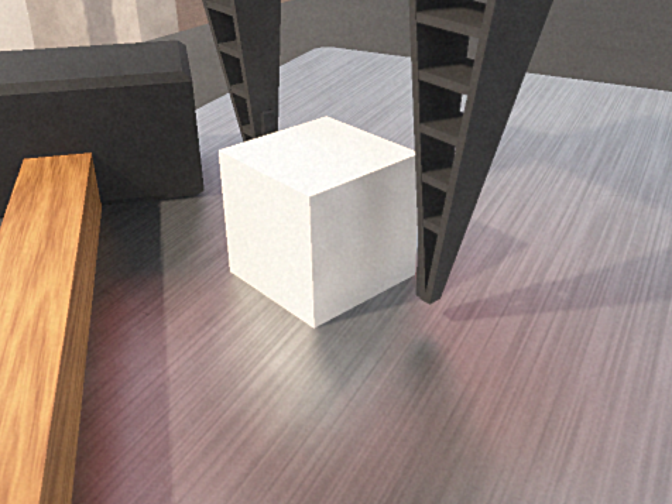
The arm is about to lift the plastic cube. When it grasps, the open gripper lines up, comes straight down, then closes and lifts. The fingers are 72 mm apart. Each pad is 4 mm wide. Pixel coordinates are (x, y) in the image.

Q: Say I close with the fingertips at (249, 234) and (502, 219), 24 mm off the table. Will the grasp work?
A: No
